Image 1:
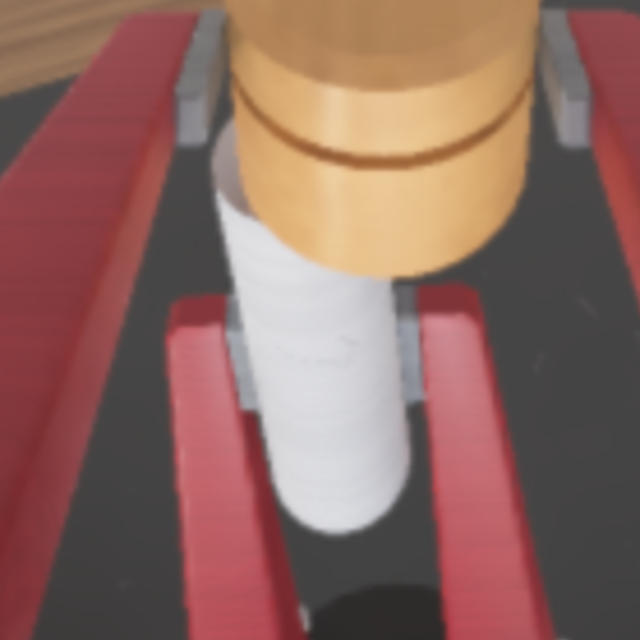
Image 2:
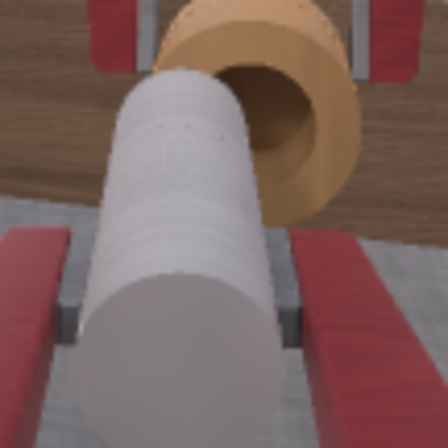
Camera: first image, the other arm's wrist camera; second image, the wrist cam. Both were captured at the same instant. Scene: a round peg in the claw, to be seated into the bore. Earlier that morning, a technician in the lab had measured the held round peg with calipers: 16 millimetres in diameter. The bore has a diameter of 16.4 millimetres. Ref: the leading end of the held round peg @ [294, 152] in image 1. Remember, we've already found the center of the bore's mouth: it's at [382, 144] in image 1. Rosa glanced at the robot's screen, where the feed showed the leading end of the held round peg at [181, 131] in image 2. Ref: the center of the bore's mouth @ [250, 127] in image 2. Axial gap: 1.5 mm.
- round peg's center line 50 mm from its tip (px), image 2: [178, 366]

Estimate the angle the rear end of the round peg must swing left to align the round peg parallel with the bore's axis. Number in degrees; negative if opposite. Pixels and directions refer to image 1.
4

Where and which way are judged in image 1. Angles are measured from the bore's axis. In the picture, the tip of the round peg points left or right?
left
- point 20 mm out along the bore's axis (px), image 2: [248, 194]
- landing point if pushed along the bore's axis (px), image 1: [294, 141]
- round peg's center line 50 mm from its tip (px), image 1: [340, 451]

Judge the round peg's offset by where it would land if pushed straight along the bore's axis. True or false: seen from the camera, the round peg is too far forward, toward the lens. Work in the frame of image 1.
False

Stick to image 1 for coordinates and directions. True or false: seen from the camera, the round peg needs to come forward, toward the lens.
True
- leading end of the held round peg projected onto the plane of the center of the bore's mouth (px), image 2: [182, 127]
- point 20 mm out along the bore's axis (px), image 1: [381, 278]
